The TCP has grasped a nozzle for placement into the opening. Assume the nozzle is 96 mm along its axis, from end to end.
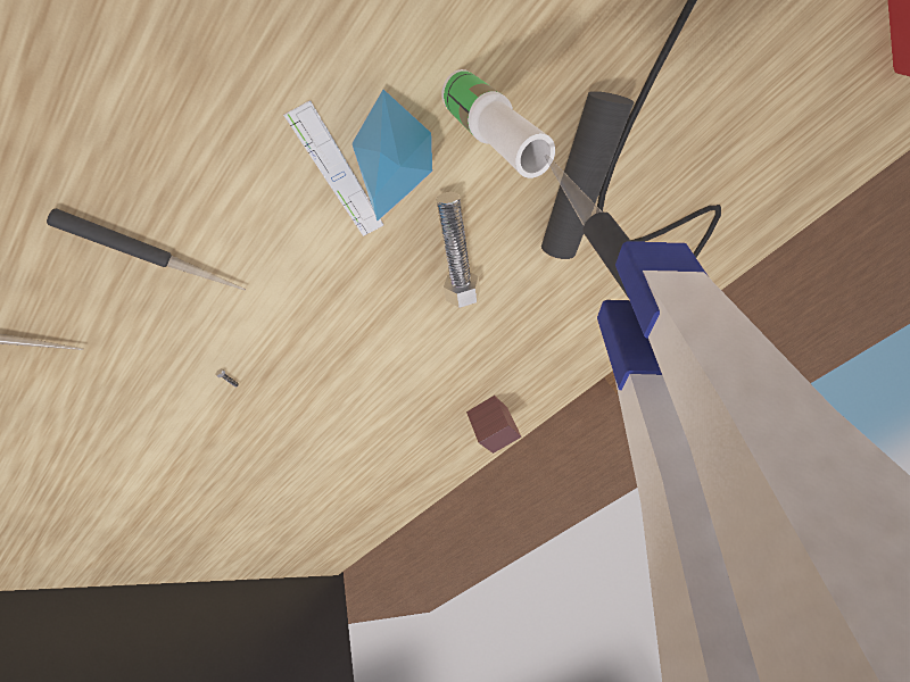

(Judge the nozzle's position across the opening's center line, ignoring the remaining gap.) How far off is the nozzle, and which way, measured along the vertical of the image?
3 mm toward the top
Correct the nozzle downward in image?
Yes
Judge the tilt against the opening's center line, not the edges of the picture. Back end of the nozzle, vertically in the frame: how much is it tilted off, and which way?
8°, down
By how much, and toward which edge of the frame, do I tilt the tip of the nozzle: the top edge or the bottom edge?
8° toward the bottom edge
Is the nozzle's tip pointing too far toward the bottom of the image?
No
